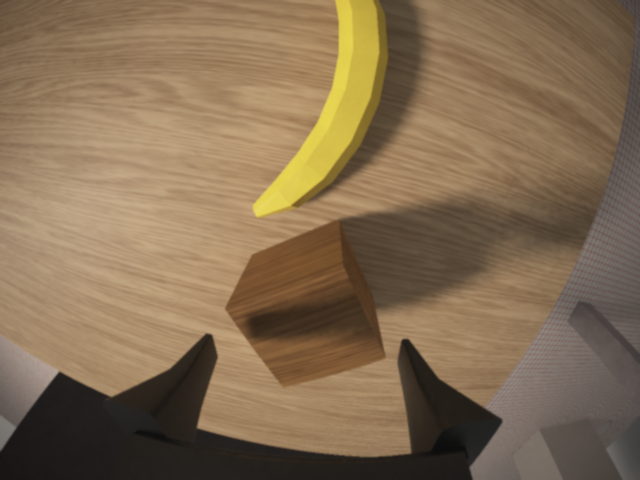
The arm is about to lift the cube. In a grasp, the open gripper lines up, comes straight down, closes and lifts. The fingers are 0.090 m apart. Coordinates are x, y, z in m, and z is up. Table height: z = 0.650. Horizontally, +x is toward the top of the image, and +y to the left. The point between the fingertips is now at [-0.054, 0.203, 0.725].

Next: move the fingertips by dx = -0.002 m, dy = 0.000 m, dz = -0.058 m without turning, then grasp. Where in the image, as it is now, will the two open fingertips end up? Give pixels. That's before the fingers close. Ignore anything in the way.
[243, 288] and [382, 291]

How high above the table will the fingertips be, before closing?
0.017 m

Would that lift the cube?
Yes

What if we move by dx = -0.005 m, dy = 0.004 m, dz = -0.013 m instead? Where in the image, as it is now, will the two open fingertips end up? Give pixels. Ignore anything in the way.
[217, 336] and [386, 340]

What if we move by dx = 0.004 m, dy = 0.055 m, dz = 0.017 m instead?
[109, 346] and [278, 369]

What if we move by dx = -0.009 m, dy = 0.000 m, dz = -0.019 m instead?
[228, 334] and [390, 338]

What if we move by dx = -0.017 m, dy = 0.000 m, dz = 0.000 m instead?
[221, 369] and [394, 374]

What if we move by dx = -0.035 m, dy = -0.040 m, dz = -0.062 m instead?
[305, 326] and [430, 324]

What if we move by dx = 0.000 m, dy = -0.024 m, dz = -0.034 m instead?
[272, 309] and [427, 309]

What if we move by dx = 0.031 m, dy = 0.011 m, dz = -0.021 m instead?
[198, 270] and [378, 273]

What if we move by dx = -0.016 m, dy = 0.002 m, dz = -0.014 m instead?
[223, 349] and [386, 354]
